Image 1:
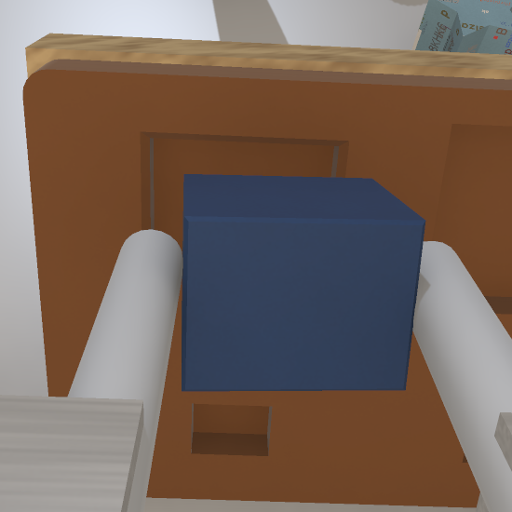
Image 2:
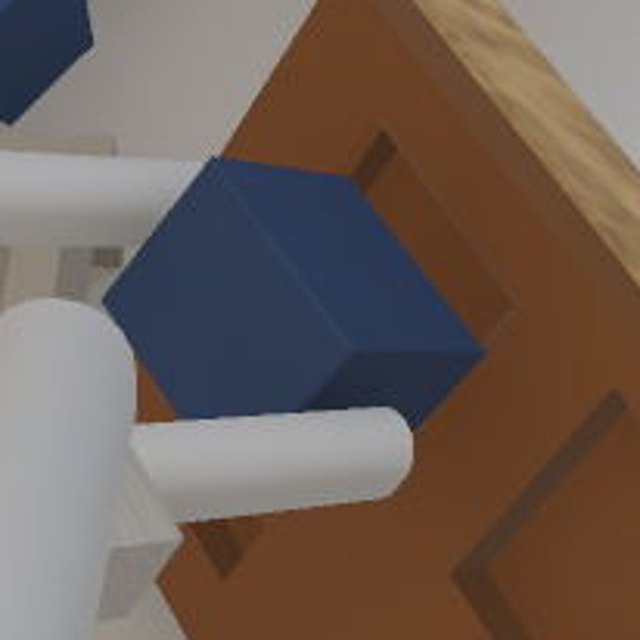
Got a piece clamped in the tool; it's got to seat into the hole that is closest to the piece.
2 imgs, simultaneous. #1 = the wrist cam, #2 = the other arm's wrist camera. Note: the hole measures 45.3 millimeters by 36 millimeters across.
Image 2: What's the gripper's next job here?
Tilt the piece's tail end 2.4° toward the bottom of the picture and 8.7° away from the viewer, pivoting on its leading end. Shift the piece 8 mm toward the top of the picture and 3 mm away from the viewer. Then push it straight in.
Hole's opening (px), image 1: x=241, y=214
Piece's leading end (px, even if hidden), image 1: x=274, y=246
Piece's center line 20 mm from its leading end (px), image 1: x=286, y=274
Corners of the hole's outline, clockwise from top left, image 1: x=148, y=140, x=340, y=148, x=325, y=282, x=150, y=276
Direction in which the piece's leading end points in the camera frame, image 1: [-0.08, -0.29, 0.95]
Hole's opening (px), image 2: x=386, y=282
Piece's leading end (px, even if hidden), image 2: x=360, y=329
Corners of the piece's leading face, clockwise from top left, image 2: x=351, y=182, x=484, y=353, x=369, y=477, x=247, y=307
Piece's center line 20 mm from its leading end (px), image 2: x=290, y=326
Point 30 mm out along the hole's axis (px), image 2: x=266, y=283
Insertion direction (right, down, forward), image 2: [0.72, -0.02, 0.69]
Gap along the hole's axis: 10 mm
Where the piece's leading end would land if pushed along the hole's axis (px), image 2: x=398, y=328
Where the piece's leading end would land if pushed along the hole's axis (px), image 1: x=272, y=229
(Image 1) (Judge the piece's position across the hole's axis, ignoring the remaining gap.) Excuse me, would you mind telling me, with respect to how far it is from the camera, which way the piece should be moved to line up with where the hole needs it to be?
Nearer the camera
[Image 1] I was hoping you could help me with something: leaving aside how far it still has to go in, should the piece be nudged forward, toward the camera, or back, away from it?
forward
